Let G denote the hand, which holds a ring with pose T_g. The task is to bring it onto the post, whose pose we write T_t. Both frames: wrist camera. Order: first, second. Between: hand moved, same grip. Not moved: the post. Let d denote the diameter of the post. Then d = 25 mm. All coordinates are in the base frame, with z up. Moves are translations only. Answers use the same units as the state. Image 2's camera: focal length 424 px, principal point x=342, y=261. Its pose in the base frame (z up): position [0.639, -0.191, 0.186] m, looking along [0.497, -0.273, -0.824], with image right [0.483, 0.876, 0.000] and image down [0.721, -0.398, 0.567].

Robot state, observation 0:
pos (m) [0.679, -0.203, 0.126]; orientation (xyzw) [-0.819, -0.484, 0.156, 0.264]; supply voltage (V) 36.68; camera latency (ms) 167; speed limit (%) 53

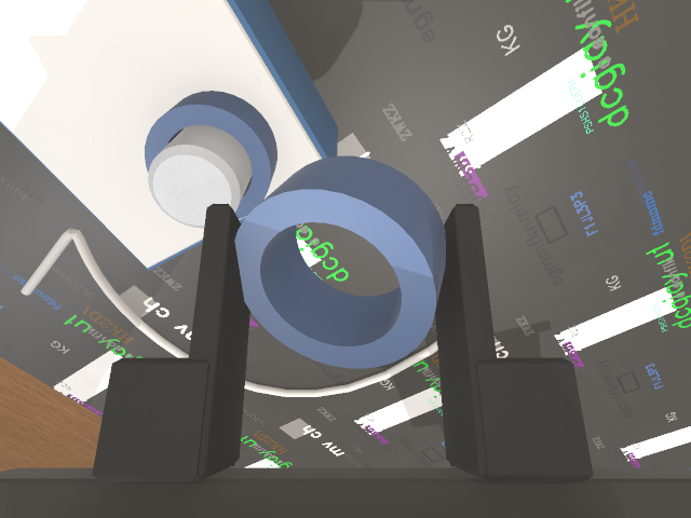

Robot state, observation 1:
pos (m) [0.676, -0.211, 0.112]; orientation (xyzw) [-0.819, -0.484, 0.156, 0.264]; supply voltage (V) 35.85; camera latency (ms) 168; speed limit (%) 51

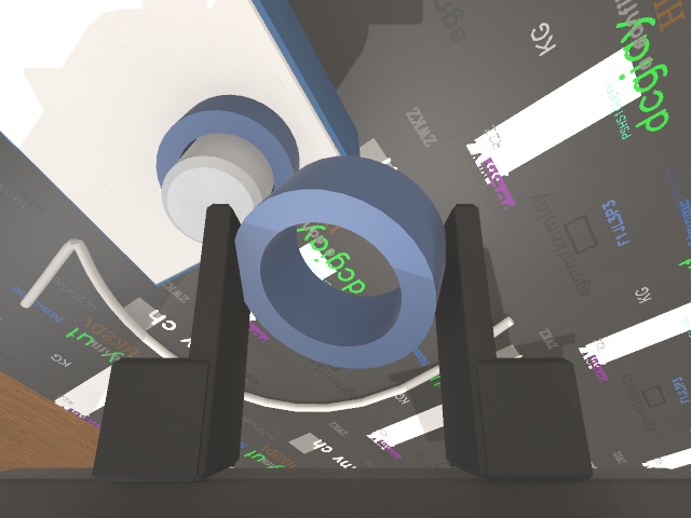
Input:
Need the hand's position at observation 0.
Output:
[0.679, -0.203, 0.126]

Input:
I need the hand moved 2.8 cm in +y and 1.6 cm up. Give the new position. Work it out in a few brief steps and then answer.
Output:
Now at [0.676, -0.211, 0.112]
Move by [0.000, 0.028, 0.016]
x: 0.676 + 0.000 = 0.676
y: -0.211 + 0.028 = -0.183
z: 0.112 + 0.016 = 0.128
=> [0.676, -0.183, 0.128]

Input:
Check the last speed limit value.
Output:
51%
